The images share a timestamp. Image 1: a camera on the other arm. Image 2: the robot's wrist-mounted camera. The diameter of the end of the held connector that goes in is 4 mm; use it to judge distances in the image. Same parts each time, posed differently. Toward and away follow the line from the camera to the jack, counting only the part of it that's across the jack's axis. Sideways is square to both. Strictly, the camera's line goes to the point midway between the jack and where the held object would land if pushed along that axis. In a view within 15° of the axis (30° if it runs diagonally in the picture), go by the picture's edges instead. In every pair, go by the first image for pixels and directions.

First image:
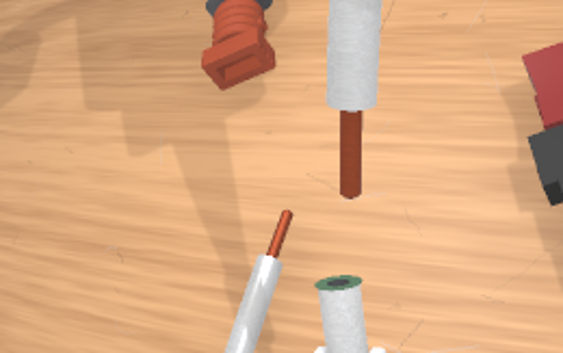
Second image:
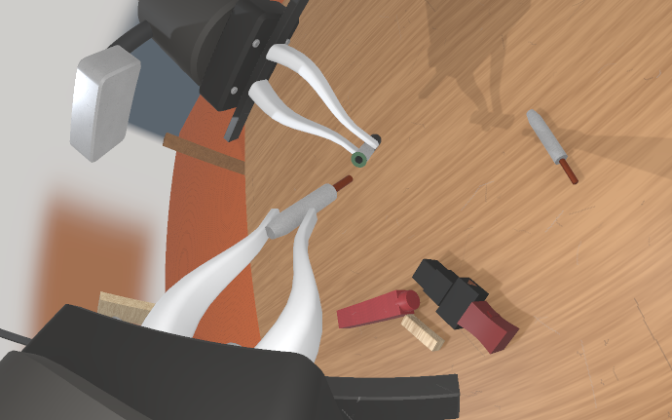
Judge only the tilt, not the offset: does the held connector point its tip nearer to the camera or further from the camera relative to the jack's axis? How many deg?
15° further
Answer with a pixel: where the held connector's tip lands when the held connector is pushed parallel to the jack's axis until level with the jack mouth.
[359, 279]

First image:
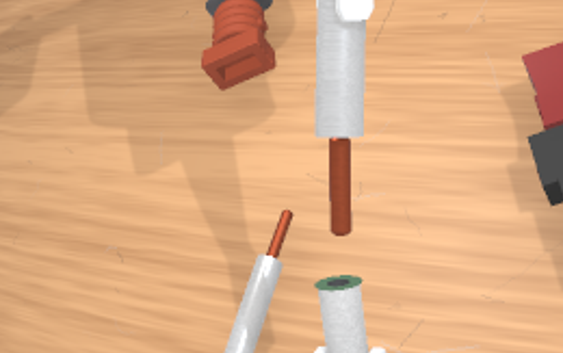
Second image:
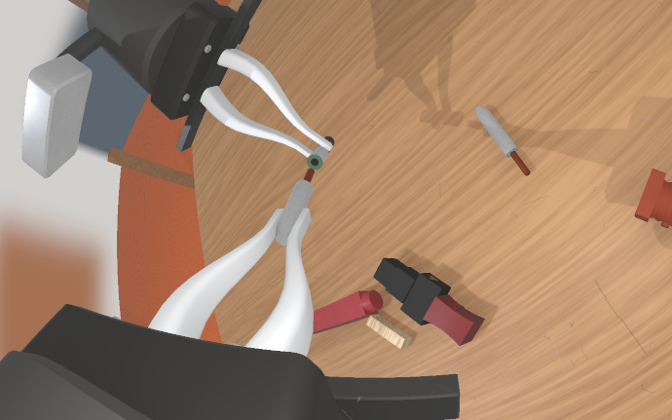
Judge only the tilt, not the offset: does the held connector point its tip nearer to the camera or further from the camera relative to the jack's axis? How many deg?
3° nearer
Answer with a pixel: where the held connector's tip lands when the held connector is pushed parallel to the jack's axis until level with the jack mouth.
[346, 281]

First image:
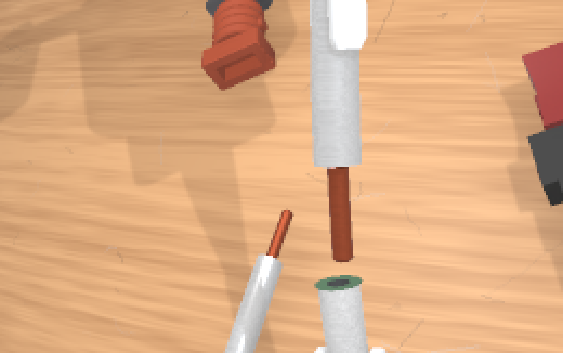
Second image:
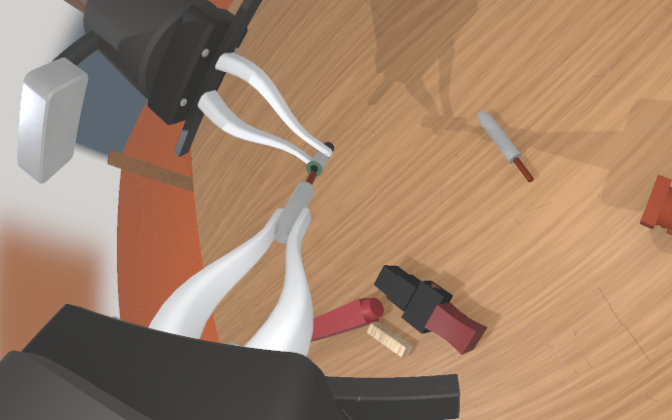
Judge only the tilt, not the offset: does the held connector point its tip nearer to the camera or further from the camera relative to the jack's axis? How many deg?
2° nearer
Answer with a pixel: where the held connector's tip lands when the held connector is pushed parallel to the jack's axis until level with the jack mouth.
[345, 280]

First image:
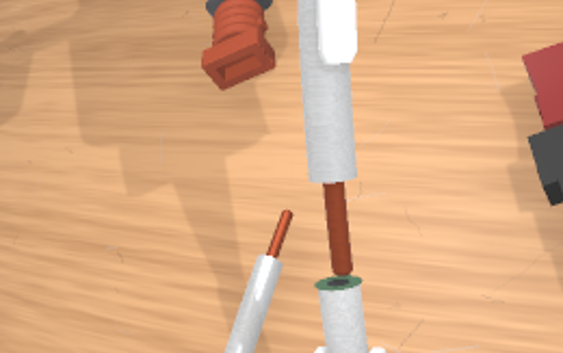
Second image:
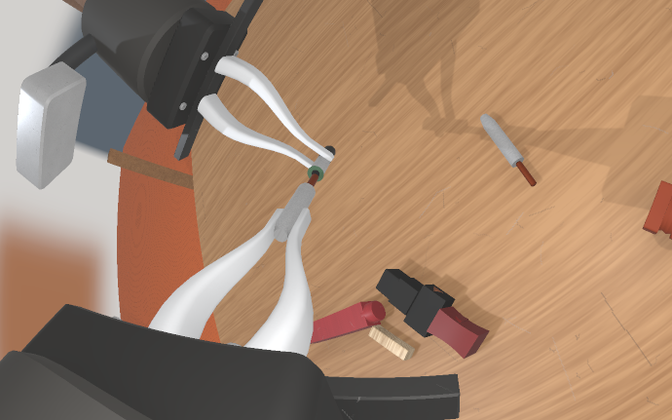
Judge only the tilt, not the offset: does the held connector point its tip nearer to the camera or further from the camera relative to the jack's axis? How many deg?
0°
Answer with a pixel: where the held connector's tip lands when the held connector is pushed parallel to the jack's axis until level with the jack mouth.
[344, 281]

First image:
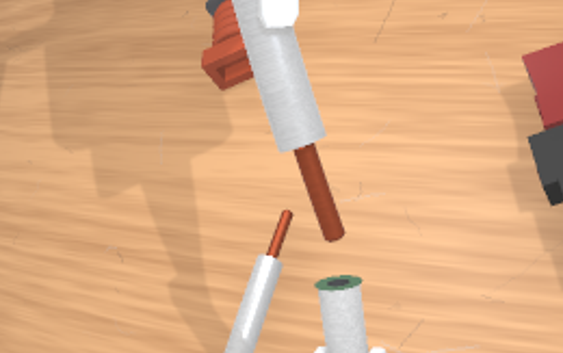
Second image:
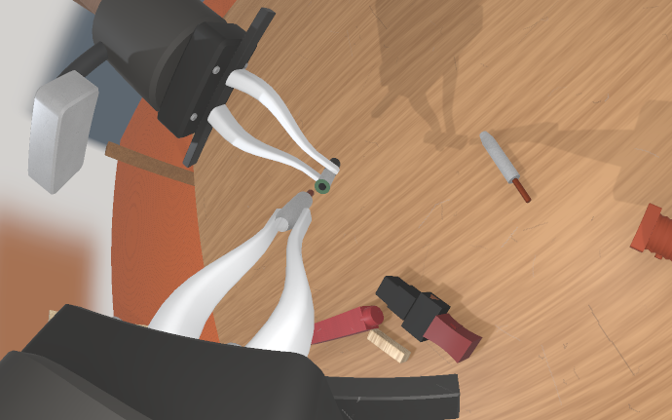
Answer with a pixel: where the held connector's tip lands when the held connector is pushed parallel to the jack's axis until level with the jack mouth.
[341, 289]

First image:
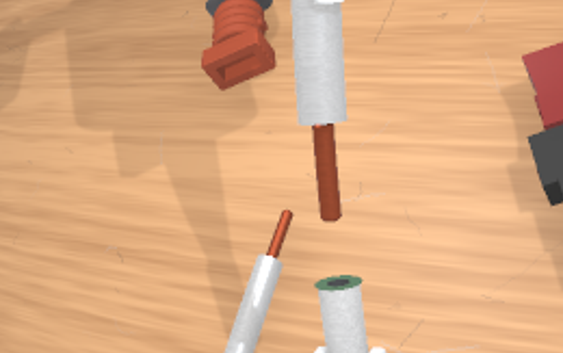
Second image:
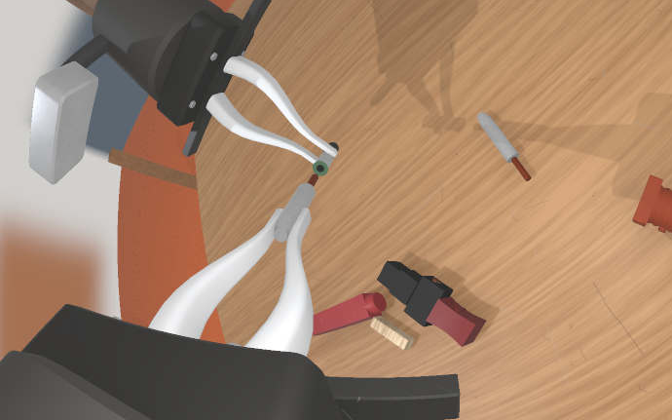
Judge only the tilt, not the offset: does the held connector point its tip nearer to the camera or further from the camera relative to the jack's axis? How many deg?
0°
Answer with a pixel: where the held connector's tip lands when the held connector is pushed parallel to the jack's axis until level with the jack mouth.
[338, 282]
